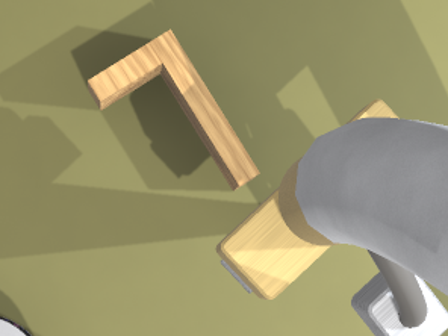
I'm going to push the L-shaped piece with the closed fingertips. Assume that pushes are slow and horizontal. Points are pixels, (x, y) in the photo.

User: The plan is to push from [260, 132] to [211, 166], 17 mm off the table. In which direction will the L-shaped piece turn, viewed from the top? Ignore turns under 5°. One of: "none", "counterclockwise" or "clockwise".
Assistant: clockwise
